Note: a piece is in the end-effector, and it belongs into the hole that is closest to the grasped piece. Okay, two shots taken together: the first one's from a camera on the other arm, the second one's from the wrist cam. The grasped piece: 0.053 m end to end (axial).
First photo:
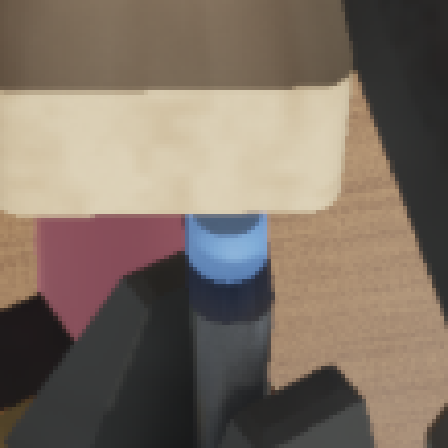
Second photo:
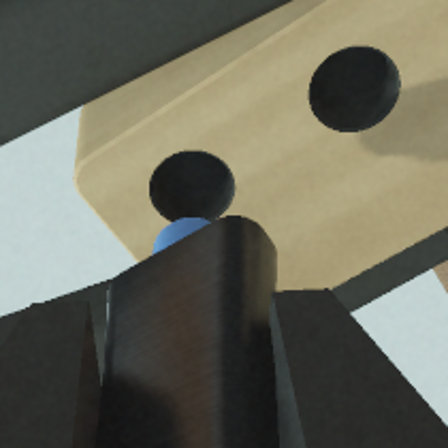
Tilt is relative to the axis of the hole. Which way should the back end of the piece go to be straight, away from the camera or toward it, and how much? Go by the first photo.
Away from the camera, 3 degrees.

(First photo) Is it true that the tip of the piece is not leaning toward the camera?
Yes

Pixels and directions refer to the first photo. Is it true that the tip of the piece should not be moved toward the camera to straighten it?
No

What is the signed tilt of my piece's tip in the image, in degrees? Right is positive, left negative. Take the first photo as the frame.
-2°

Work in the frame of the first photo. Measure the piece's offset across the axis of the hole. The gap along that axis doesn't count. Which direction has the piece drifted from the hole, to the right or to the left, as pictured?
It has drifted to the right.

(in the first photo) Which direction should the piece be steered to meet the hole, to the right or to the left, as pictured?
It should be steered to the left.

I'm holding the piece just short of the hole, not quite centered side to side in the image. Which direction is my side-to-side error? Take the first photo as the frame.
Rightward.
